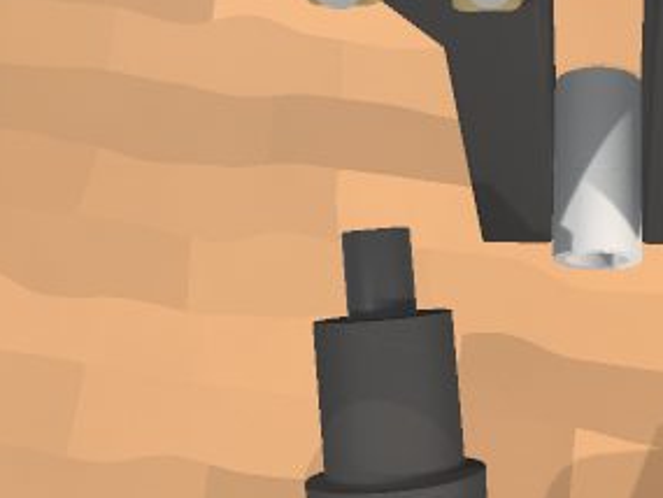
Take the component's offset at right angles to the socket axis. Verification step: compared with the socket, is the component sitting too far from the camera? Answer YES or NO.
NO

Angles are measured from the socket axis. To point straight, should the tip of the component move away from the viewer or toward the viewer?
away

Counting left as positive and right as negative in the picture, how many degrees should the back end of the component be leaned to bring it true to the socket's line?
7°

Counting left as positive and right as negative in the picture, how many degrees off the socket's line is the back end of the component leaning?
-7°

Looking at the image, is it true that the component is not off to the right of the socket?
Yes
